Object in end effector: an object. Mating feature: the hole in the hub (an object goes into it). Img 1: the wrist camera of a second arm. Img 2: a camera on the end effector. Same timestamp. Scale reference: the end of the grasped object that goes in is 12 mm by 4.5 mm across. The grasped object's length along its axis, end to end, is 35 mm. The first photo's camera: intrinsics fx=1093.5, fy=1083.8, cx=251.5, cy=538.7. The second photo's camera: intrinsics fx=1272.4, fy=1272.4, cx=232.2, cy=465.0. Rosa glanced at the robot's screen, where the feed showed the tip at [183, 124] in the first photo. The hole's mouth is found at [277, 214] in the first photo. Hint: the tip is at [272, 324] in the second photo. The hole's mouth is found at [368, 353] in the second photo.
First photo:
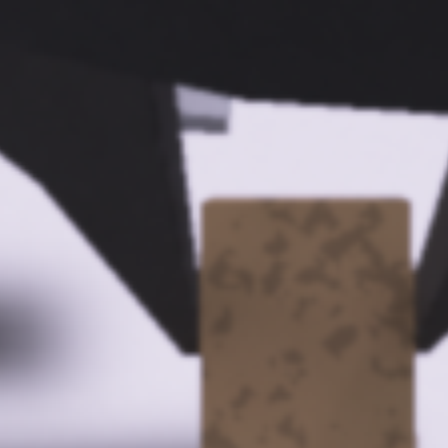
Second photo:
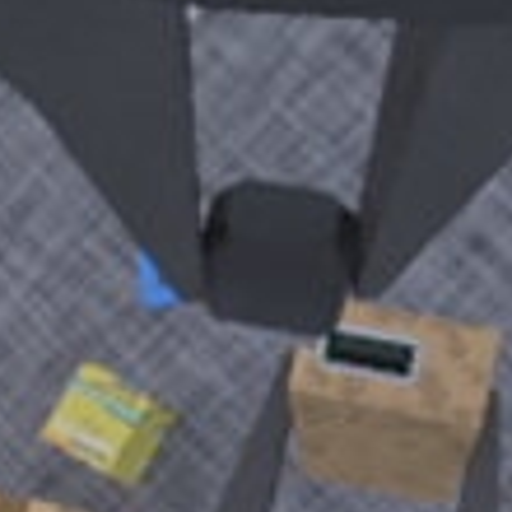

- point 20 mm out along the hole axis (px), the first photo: [276, 73]
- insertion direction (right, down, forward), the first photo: [0.00, 0.99, -0.13]
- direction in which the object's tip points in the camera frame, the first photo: [-0.08, 0.99, -0.14]
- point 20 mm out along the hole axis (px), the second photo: [372, 303]
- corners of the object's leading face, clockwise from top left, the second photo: [229, 299], [322, 316], [315, 350], [223, 332]
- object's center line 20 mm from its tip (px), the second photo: [277, 268]
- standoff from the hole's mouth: 11.5 mm
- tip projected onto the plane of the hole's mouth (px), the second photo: [277, 351]
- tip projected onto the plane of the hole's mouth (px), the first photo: [183, 207]
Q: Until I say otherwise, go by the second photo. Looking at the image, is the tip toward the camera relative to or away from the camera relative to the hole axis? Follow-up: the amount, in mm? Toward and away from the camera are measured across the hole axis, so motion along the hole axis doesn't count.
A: 0.9 mm away
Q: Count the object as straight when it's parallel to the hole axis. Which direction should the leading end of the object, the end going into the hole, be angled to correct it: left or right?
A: right
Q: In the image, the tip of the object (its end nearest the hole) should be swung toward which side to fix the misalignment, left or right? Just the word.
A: right
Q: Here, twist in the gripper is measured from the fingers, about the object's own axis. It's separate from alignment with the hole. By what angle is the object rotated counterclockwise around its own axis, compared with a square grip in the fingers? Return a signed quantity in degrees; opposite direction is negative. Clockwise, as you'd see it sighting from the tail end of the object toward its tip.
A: -12
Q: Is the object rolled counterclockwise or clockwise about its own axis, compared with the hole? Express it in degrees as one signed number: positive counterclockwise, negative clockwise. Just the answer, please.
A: 2
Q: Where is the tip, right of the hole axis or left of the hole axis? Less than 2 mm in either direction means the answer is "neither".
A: left
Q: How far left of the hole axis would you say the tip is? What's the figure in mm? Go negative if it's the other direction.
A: 12.4
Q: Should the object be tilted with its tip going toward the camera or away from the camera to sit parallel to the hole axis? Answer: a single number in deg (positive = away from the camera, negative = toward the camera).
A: 0
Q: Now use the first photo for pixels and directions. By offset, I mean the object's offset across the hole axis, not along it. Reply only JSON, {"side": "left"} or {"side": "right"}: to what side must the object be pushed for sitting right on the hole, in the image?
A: {"side": "right"}
